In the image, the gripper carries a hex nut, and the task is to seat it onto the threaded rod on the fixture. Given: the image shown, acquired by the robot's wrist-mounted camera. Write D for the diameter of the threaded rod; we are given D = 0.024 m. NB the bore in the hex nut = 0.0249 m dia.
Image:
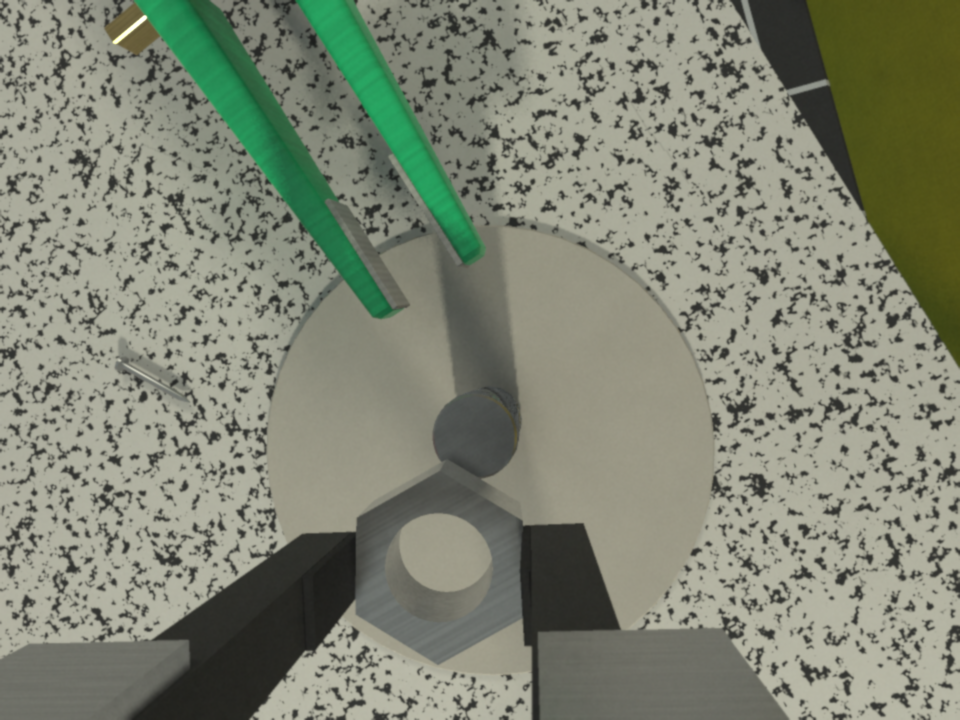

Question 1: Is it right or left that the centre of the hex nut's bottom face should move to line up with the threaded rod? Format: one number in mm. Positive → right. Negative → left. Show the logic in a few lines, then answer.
Leading end at (446,544), threaded rod at (474,436)
Gap along the axis ≈ 5.1 mm
Pushed straight on, it lands at (449,538)
Its miss has a component of 25.4 px left
Scale that way ≈ 3.69 px/mm
Offset = 25.4 / 3.69 = 6.9 mm
Answer: +6.9
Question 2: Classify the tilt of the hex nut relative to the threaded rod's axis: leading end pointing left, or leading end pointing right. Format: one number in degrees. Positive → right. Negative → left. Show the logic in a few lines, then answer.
Leading end at (446,544)
20 mm back along its center line: (438,567)
If it were straight, that would be at (435,567)
The difference has a component of 3.7 px right
At about 4.3 px/mm, that's 3.7 / 4.3 = 0.9 mm
Its back end leans asin(0.9 / 20) = 3° that way, so its leading end points left
Answer: -3
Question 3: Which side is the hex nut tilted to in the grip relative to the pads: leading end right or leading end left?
left
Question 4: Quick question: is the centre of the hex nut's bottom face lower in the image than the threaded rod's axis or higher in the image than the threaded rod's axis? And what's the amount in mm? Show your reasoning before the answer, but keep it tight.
Leading end at (446,544), threaded rod at (474,436)
Gap along the axis ≈ 5.1 mm
Pushed straight on, it lands at (449,538)
Its miss has a component of 102.5 px down in the image
Scale that way ≈ 3.72 px/mm
Offset = 102.5 / 3.72 = 27.6 mm
Answer: 27.6 mm lower
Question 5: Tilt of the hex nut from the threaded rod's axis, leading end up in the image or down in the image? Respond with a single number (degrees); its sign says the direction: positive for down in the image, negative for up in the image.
0
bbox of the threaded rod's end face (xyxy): [434, 396, 514, 477]
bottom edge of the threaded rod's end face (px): (474,477)
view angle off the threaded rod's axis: 8 deg
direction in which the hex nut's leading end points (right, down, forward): [0.04, 0.02, 1.00]
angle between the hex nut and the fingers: 2 deg
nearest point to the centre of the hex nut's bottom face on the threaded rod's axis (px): (472,438)
